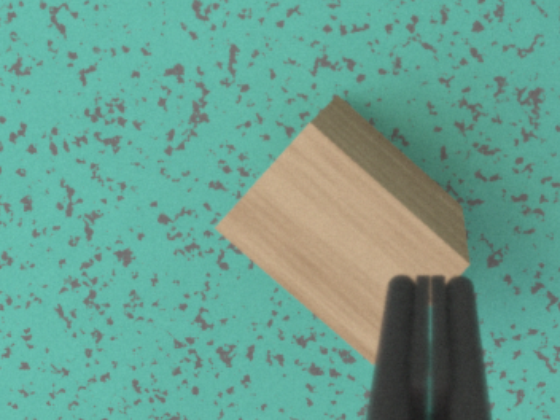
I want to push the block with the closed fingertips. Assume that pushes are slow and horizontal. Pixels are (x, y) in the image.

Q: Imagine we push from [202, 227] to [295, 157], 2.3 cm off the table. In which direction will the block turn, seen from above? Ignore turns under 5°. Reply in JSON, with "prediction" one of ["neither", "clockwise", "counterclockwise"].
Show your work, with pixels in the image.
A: In the image, it goes mostly right.
The center of mass is at [353, 215]. Projected to the push's height, it's at [355, 211].
The push's line passes above the center of mass.
Pushing right, above the center of mass, turns it clockwise.
Answer: {"prediction": "clockwise"}
